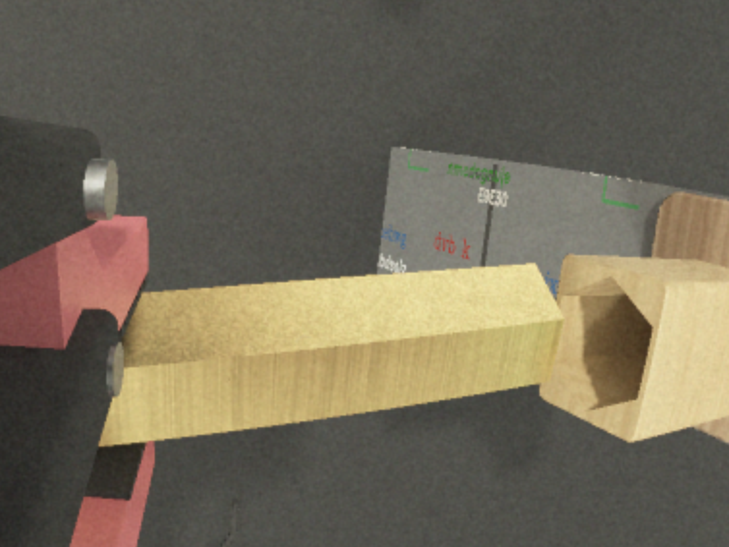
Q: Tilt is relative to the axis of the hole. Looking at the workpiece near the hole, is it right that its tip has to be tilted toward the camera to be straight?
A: No

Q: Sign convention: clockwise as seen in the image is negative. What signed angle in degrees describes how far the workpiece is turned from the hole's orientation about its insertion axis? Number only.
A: -9

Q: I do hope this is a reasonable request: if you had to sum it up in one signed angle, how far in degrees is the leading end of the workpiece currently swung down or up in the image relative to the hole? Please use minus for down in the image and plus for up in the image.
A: +3°

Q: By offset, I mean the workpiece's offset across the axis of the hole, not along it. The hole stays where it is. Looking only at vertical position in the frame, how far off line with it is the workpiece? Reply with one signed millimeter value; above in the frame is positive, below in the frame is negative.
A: +3.9 mm

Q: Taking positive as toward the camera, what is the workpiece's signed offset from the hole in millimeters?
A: -8.5 mm

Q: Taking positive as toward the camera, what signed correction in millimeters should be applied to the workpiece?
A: +8.5 mm
